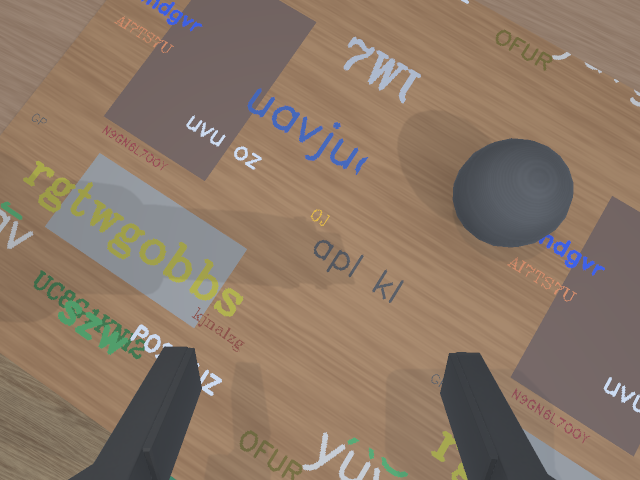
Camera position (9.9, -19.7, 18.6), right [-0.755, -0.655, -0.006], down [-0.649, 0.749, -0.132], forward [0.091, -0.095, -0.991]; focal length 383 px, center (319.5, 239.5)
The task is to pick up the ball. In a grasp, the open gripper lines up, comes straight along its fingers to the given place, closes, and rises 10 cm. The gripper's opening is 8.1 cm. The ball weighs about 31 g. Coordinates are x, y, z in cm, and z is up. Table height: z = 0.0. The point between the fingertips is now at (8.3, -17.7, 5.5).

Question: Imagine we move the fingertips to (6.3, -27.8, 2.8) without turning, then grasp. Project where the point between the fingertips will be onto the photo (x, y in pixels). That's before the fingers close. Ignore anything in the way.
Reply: (514, 199)

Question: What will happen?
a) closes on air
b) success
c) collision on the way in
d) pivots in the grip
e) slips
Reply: b

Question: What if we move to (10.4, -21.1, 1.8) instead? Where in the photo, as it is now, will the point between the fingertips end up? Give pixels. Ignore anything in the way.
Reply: (336, 260)

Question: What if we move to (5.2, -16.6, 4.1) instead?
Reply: (366, 445)

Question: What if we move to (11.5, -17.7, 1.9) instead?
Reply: (265, 303)

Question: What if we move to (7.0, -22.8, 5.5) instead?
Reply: (447, 277)
